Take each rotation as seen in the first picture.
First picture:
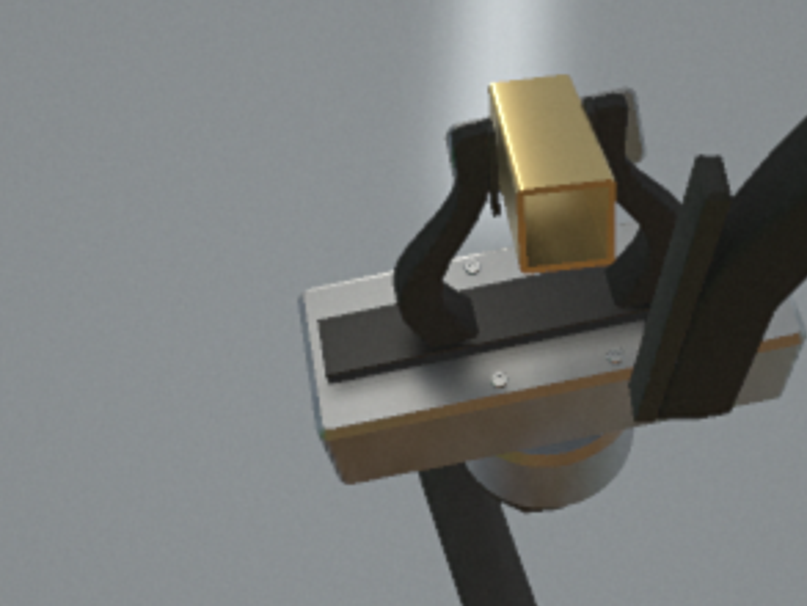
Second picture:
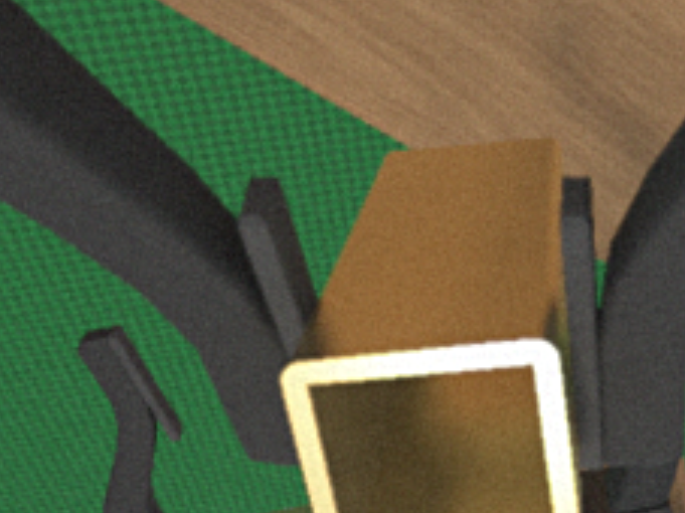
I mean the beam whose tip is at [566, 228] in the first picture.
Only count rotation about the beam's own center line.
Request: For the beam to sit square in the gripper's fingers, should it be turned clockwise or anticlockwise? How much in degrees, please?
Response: anticlockwise, 4.4 degrees

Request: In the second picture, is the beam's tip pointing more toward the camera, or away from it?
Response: away

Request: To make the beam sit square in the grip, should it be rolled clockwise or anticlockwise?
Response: anticlockwise
